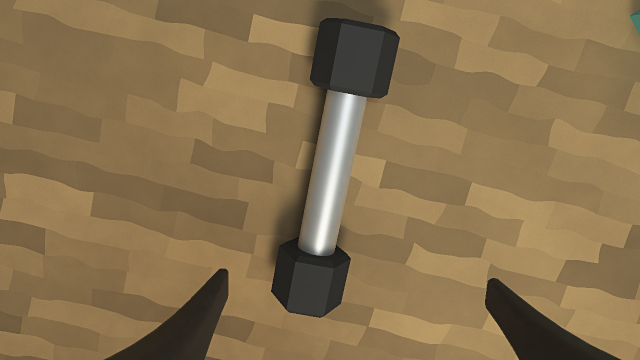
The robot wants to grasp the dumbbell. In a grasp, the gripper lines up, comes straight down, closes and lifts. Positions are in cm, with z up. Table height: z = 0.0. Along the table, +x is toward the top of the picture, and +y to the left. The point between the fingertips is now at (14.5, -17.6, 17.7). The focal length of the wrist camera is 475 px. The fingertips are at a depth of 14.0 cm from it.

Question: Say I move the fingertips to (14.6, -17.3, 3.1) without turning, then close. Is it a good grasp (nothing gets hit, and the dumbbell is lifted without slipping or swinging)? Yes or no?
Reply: No

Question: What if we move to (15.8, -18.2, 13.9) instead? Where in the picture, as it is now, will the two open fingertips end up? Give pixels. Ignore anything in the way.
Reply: (264, 204) and (473, 212)

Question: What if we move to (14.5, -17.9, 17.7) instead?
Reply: (239, 282) and (497, 292)

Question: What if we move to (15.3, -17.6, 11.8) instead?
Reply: (254, 200) and (440, 207)

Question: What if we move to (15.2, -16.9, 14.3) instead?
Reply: (227, 224) and (437, 231)
